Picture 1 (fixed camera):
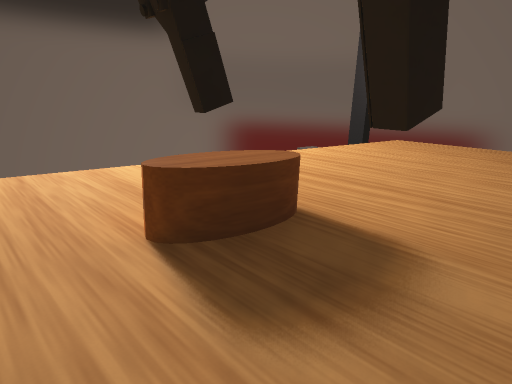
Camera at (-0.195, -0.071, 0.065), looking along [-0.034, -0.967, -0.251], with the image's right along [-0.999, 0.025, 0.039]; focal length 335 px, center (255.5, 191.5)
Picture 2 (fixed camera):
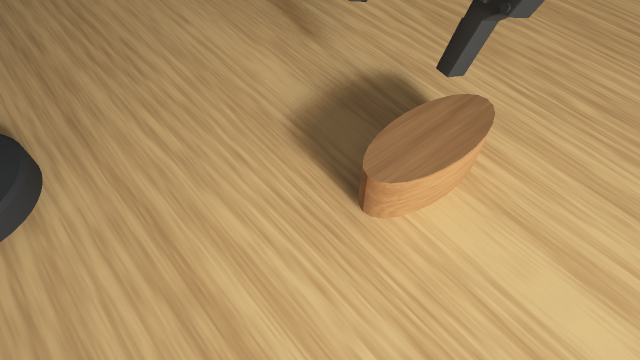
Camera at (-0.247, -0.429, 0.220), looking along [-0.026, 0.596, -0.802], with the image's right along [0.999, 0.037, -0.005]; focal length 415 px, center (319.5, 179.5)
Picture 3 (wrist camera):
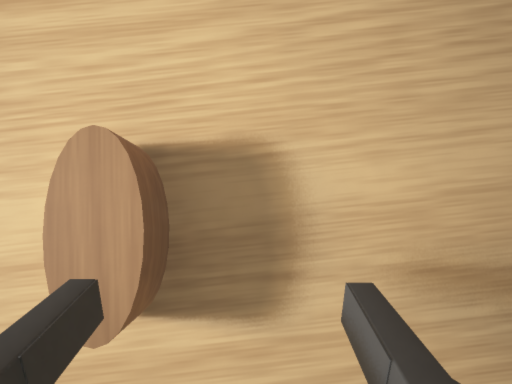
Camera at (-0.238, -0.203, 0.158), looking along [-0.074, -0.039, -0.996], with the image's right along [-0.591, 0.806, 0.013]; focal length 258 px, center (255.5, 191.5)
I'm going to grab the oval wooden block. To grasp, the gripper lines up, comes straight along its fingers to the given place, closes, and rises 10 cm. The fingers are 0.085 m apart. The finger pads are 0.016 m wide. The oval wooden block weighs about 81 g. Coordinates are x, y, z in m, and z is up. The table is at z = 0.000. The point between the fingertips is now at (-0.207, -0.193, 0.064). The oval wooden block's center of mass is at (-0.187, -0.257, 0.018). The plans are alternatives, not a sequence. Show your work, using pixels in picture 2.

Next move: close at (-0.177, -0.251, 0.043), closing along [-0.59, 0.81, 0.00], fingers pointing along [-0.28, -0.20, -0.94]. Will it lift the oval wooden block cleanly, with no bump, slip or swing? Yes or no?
Open fingertips: (402, 82) and (505, 167)
Their height above the table: 0.043 m
Way in: clear.
Between the pads: nothing. They close 0.003 m short of it.
Answer: No

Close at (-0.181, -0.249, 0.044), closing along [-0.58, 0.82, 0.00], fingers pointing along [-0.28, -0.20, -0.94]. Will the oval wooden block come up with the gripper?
Open fingertips: (397, 78) and (497, 164)
Their height above the table: 0.044 m
Way in: clear.
Between the pads: nothing. They close 0.005 m short of it.
Answer: No.

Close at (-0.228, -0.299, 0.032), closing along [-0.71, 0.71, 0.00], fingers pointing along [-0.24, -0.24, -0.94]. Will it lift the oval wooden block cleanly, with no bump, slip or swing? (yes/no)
Open fingertips: (313, 152) and (426, 245)
Their height above the table: 0.032 m
Way in: clear.
The fingers overlap it by 0.008 m from their tips.
They only catch its edge, so the first finger pushes it aside.
Answer: no

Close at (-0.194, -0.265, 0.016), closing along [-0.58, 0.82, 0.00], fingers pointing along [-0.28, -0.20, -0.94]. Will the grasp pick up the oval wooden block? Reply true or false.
Open fingertips: (374, 124) and (465, 213)
Their height above the table: 0.016 m
Way in: clear.
The fingers overlap it by 0.024 m from their tips.
Width at the pads: 0.045 m
Once gripped, the pads press on it head-on.
Weight: about 81 g
Center of mass: (425, 154)
The pads can hold that.
Answer: true

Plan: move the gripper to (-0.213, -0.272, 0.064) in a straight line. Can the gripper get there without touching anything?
Path of the gripper's tip: (397, 31) to (397, 119)
Height above the table: 0.064 m to 0.064 m
Nothing is in the way.
Answer: Yes.

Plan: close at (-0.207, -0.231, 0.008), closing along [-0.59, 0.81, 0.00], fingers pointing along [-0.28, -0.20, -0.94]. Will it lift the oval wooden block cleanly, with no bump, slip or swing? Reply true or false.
Open fingertips: (352, 100) and (431, 175)
Their height above the table: 0.008 m
Way in: a finger hits the oval wooden block at (465, 133).
Answer: false
